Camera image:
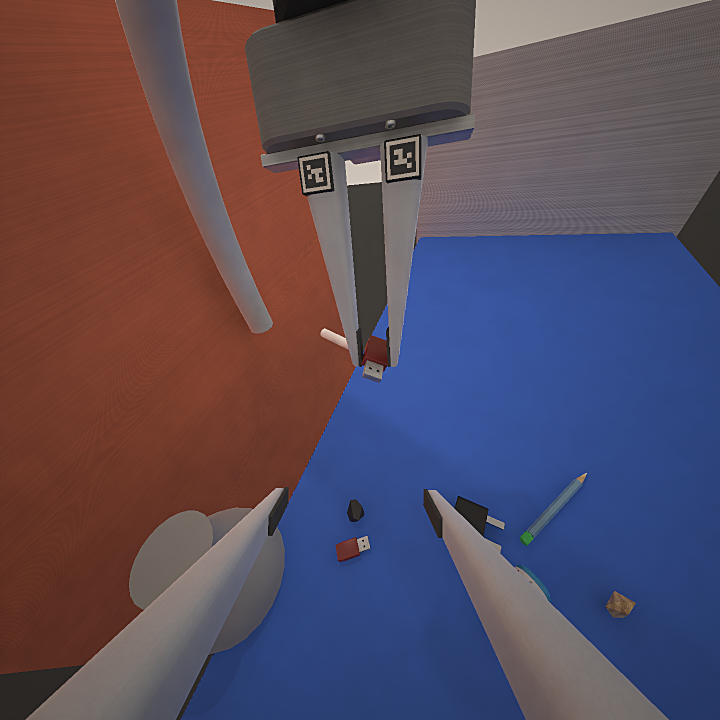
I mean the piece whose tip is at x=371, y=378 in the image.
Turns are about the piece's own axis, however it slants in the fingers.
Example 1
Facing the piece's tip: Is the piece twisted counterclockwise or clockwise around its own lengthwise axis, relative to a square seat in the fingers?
Clockwise
